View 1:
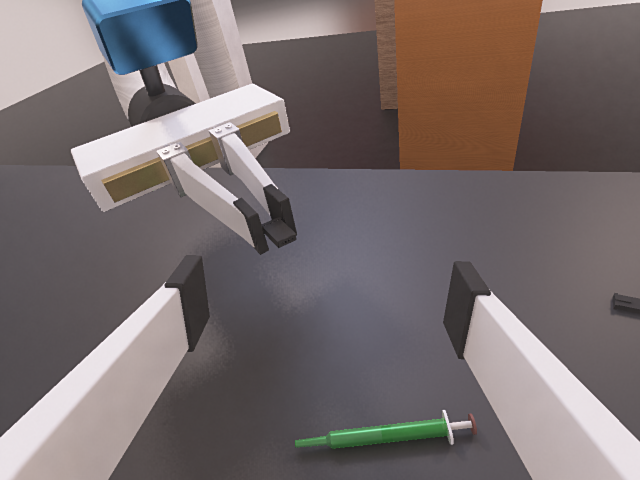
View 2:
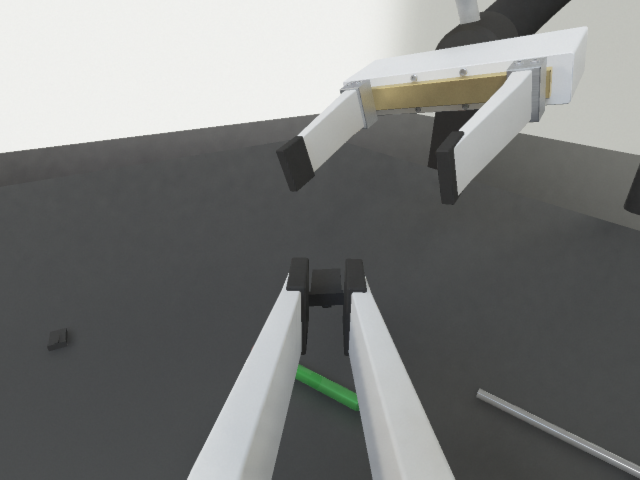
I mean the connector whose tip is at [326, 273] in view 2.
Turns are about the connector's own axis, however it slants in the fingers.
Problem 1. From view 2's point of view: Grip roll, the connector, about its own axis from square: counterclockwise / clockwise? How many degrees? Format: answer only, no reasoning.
counterclockwise, 5 degrees
